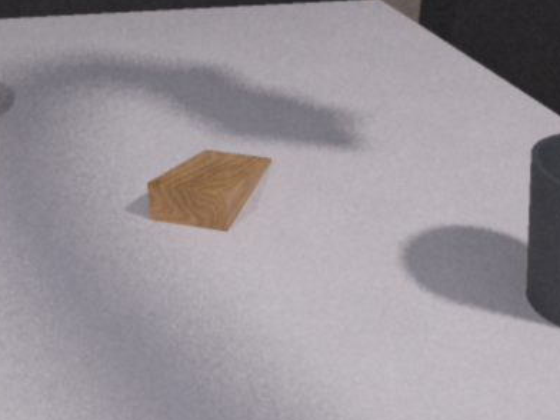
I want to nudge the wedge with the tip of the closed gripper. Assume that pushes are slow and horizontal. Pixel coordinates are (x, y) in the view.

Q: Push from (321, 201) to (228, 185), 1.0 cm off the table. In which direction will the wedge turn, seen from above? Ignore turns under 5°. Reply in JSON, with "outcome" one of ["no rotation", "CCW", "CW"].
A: {"outcome": "no rotation"}
